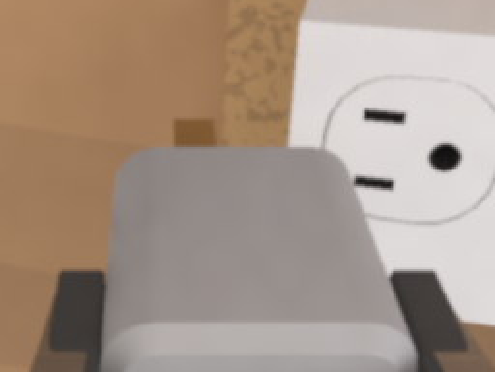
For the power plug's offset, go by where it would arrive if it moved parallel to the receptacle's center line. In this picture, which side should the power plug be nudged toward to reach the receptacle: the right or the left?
It should be nudged toward the right.

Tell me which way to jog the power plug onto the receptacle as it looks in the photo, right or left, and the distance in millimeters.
Right, 30.0 millimeters

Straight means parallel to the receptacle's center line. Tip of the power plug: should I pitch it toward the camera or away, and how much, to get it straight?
Toward, 2°

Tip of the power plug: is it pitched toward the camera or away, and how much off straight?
Away, 2°

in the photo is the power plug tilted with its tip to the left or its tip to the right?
left

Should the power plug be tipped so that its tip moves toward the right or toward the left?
Its tip should move toward the right.
